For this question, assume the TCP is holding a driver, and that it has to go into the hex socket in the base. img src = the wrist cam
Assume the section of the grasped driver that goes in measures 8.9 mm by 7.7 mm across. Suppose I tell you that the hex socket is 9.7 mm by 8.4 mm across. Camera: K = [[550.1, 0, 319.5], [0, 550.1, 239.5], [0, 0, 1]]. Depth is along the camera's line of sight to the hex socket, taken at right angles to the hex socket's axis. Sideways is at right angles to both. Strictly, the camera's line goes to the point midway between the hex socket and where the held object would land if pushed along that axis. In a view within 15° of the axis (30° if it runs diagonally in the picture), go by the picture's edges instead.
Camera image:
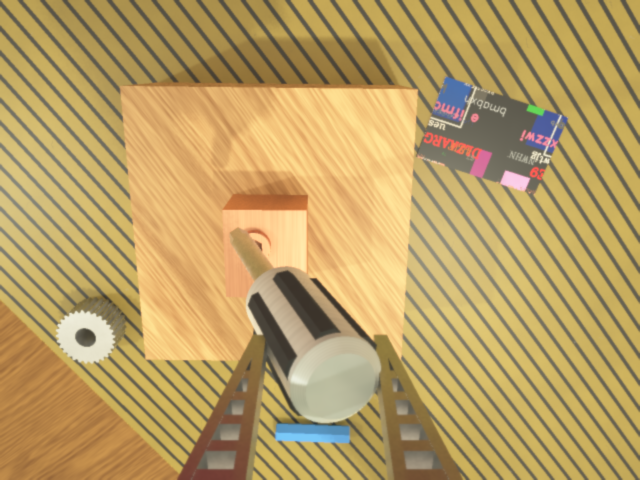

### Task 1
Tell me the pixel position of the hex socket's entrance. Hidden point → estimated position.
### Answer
(253, 248)
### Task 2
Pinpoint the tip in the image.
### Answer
(238, 236)
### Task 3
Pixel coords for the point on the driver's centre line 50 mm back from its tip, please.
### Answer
(265, 276)
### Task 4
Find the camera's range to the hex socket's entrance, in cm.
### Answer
27.4 cm
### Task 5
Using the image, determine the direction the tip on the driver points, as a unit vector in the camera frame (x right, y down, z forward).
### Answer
[-0.33, -0.30, 0.89]
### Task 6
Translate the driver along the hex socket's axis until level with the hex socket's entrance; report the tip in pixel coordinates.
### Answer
(244, 222)
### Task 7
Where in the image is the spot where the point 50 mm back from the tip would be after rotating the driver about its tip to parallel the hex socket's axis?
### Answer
(218, 277)
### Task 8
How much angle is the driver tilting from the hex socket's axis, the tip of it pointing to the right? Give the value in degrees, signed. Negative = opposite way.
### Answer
-18
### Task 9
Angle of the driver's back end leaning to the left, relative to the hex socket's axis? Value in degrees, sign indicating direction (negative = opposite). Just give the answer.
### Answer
-18
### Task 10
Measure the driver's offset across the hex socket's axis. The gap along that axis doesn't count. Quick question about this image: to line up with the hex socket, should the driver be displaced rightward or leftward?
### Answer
It should be displaced rightward.
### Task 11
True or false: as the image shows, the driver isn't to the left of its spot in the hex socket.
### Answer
False
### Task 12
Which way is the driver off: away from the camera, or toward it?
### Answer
toward
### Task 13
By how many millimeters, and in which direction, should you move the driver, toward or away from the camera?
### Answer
10.5 mm away from the camera
